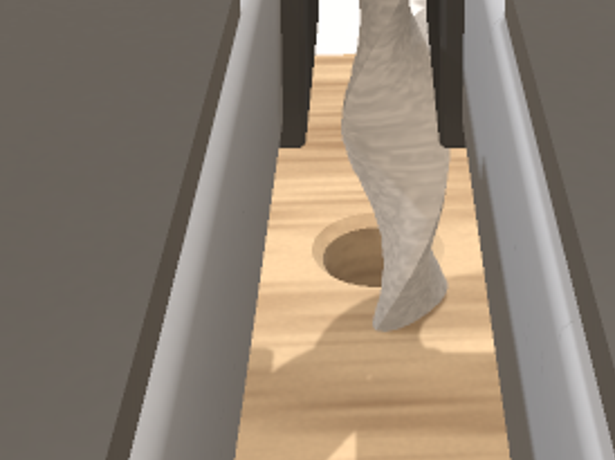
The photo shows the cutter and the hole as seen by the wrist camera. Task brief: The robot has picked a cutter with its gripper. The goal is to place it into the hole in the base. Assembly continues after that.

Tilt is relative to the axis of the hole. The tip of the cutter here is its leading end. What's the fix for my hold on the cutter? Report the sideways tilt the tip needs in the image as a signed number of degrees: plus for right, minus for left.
-4.9°

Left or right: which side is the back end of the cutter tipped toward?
Left

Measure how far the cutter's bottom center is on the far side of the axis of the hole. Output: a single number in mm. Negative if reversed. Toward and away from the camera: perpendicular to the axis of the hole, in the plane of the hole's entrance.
-12.8
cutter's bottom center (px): (410, 304)
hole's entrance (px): (378, 248)
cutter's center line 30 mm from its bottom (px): (390, 77)

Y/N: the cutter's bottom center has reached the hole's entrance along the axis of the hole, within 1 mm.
yes
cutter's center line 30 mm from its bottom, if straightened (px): (412, 76)
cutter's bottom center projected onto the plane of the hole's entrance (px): (410, 308)
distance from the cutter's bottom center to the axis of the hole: 13.5 mm
